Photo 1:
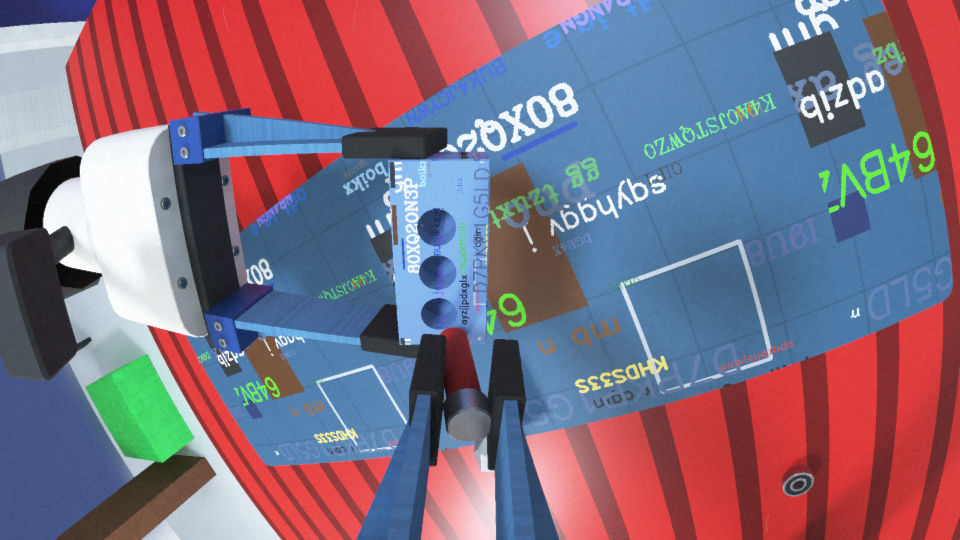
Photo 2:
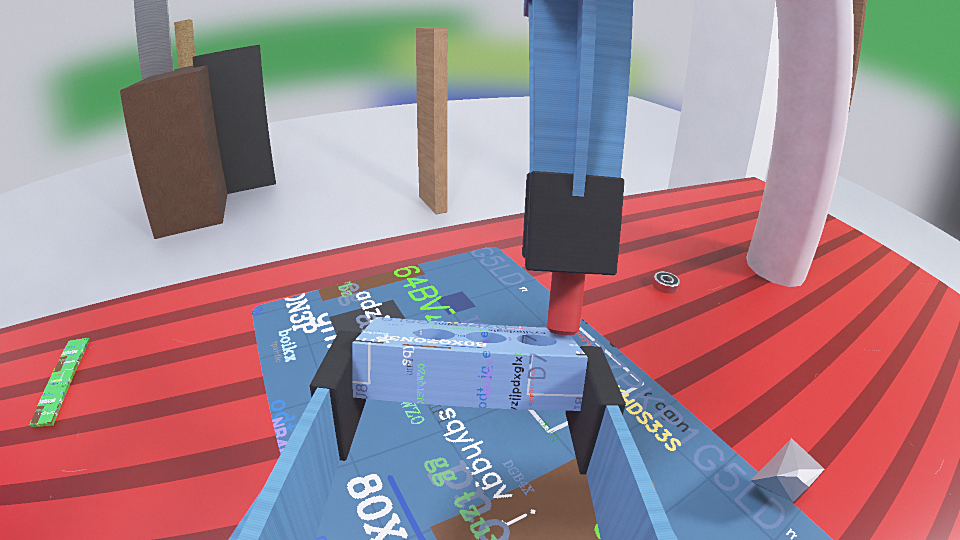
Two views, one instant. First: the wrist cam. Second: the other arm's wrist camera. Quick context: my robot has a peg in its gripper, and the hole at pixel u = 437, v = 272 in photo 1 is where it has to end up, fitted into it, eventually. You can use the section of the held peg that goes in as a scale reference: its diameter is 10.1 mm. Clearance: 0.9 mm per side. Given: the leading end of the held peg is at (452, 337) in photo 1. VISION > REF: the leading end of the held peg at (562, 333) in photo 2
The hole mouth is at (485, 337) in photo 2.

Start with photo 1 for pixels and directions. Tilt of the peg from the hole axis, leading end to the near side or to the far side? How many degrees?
1.4° to the near side

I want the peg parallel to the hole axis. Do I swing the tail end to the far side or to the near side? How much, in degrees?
1.4° to the near side

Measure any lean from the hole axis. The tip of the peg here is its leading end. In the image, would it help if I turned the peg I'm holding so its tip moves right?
Yes

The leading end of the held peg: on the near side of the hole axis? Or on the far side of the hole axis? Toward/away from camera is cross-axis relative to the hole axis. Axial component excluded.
far side

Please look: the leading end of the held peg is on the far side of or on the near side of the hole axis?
far side
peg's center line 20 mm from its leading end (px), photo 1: (459, 374)
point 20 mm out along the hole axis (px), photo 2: (490, 268)
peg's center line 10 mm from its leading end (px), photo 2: (566, 300)
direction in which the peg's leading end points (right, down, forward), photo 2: [-0.09, 1.00, 0.03]
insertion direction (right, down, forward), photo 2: [-0.07, 0.99, 0.12]
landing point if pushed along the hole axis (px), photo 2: (561, 337)
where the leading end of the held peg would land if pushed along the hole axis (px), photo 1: (452, 335)
